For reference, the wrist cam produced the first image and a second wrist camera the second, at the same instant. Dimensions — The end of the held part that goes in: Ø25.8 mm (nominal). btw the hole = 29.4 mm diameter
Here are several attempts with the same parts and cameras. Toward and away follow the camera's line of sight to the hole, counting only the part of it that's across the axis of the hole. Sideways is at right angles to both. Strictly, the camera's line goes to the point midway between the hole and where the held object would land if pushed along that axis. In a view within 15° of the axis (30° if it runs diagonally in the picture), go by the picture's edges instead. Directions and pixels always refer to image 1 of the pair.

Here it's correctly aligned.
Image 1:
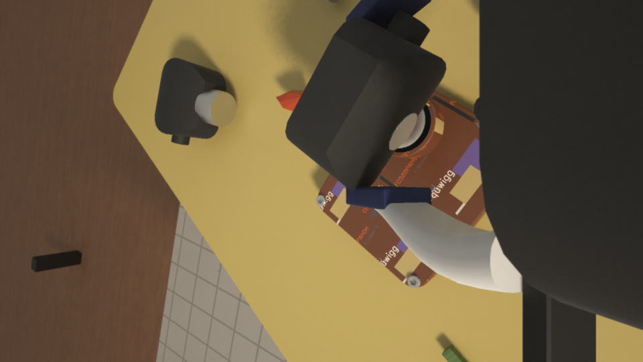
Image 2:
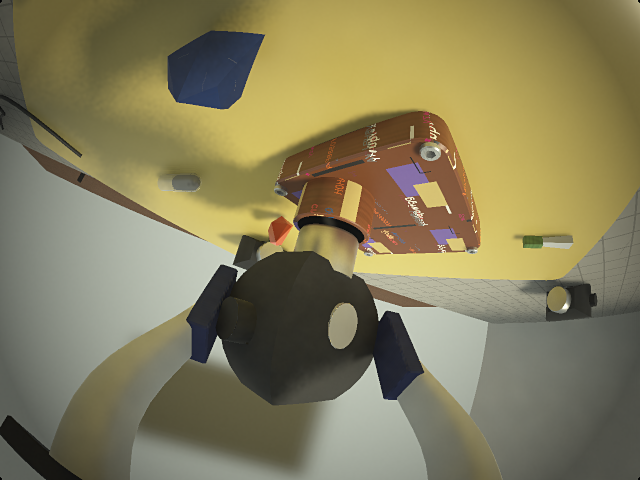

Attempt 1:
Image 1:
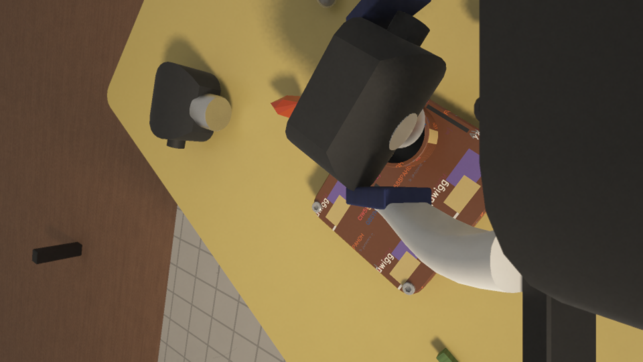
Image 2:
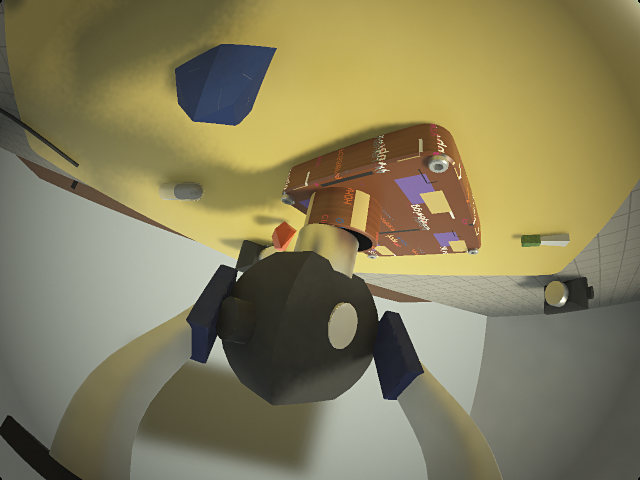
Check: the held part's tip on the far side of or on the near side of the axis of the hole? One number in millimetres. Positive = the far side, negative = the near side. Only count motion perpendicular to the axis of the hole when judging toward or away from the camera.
-0.8
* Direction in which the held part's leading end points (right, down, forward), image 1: [0.53, 0.00, 0.85]

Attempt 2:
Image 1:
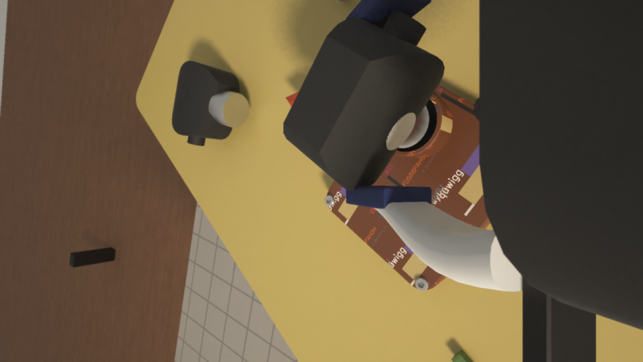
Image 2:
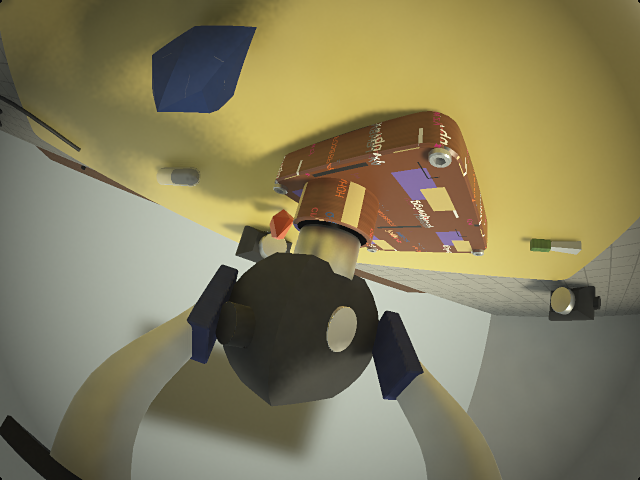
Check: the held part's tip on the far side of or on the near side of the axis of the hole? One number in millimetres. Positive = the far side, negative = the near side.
1.4
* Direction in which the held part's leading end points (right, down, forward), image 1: [0.59, 0.00, 0.81]

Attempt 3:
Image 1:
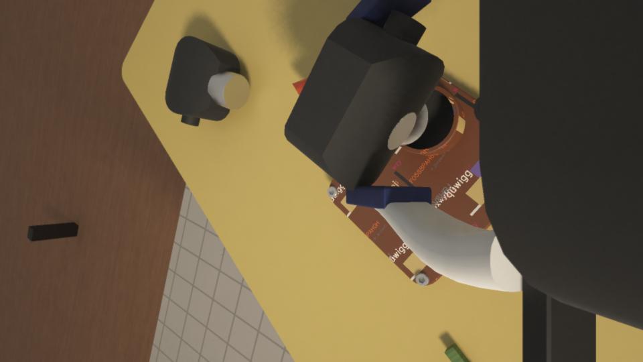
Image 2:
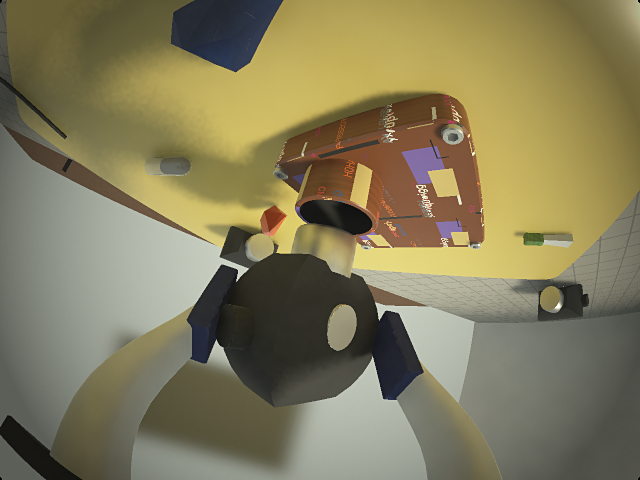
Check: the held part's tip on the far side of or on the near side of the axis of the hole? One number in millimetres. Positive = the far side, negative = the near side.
7.2
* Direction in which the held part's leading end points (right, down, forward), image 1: [0.57, -0.04, 0.82]

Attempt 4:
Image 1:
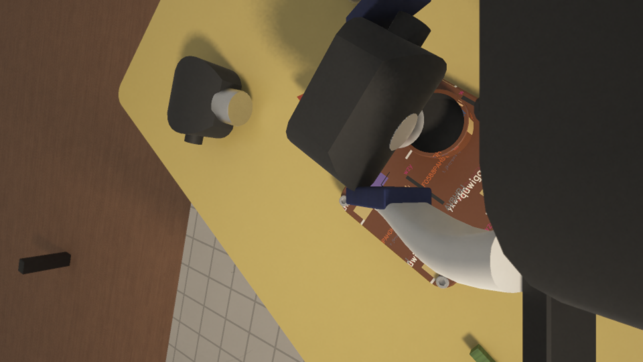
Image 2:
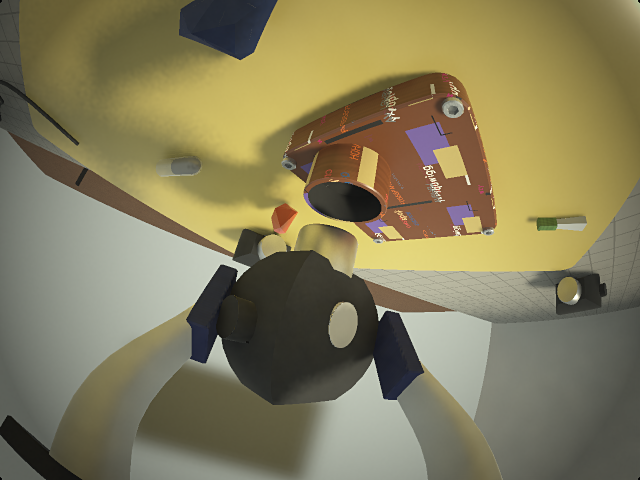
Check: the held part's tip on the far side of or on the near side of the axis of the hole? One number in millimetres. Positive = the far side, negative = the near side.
12.3
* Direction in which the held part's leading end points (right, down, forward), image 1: [0.51, 0.00, 0.86]
